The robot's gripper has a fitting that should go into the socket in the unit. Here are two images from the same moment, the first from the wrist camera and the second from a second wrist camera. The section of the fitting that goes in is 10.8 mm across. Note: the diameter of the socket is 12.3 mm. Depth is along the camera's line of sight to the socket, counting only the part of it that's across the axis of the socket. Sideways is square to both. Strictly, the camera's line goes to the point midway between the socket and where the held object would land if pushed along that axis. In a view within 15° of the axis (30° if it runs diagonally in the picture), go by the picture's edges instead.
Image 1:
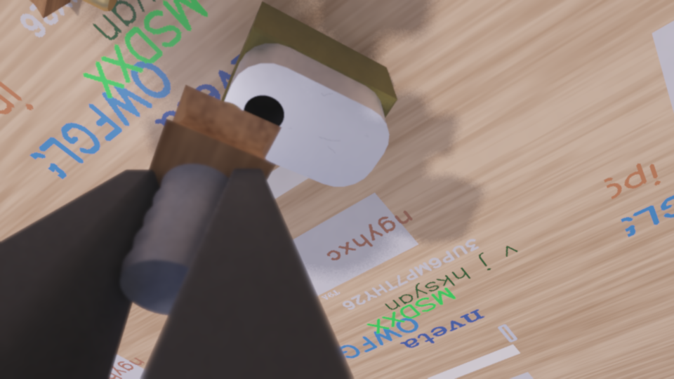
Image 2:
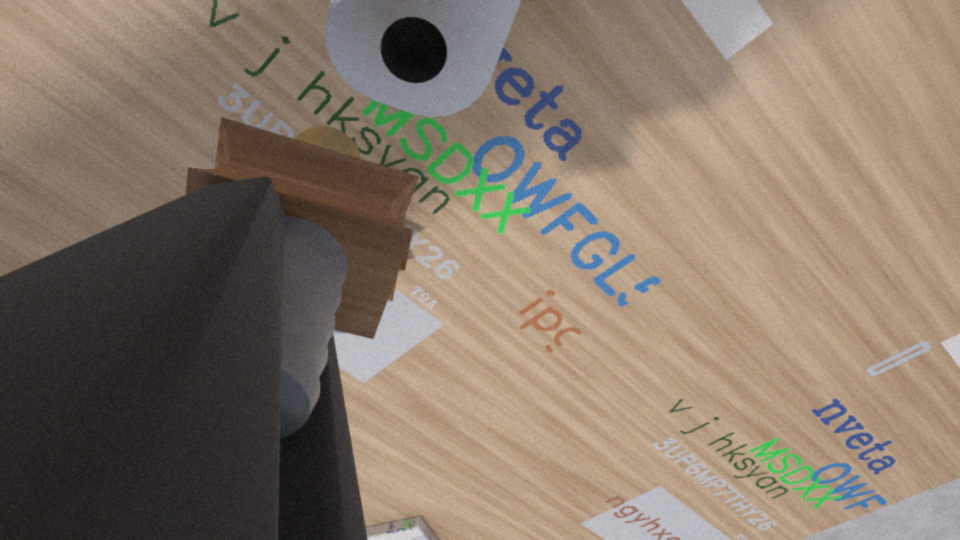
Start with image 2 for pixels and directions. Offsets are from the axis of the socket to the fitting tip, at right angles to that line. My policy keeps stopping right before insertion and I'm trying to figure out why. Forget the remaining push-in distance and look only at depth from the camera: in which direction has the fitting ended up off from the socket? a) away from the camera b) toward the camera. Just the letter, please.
a
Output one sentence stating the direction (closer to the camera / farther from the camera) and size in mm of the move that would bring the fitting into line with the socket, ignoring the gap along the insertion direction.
Move it 11 mm closer to the camera.
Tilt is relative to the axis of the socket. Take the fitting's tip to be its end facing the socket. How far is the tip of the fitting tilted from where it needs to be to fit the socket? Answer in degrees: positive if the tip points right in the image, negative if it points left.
-2°
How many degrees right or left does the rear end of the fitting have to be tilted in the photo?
2° left.
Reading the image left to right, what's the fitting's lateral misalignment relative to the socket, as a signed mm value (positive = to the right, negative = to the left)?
-7 mm
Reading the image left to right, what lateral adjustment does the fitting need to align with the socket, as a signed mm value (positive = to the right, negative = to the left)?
+7 mm
